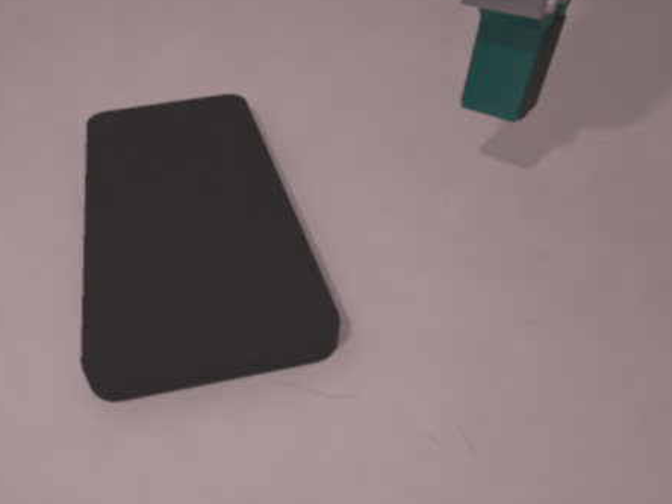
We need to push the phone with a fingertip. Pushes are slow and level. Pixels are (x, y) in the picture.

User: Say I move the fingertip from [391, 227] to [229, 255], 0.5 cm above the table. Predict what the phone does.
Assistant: It slides, and turns clockwise by about 20° (seen from above).

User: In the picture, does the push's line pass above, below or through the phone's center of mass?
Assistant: Below it

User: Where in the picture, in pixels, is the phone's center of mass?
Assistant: [186, 206]
